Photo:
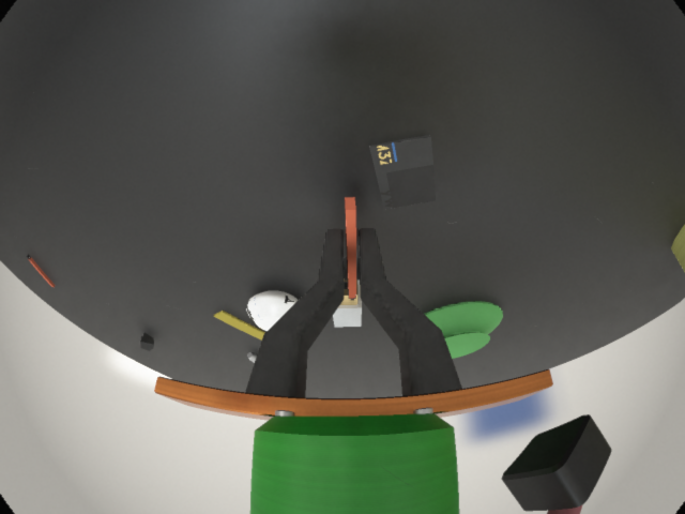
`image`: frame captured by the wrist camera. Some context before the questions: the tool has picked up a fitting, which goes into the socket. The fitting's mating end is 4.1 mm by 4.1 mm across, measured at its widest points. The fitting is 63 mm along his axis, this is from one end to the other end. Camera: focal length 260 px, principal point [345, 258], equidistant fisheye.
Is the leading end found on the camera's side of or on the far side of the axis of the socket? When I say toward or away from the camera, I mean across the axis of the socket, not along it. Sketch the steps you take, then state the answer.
Leading end at [352, 297], socket at [346, 285]
Gap along the axis ≈ 0.2 mm
Pushed straight in, it lands at [352, 297]
Its miss has a component of 12.2 px towards the camera
Scale that way ≈ 1.53 px/mm
Offset = 12.2 / 1.53 = 8.0 mm
Answer: camera's side
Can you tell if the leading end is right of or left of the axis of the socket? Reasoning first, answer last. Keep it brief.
Leading end at [352, 297], socket at [346, 285]
Gap along the axis ≈ 0.2 mm
Pushed straight in, it lands at [352, 297]
Its miss has a component of 5.8 px right
Scale that way ≈ 1.82 px/mm
Offset = 5.8 / 1.82 = 3.2 mm
Answer: right
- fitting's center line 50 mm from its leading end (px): [350, 229]
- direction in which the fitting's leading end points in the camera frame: [0.03, 0.64, 0.77]
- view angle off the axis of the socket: 34 degrees
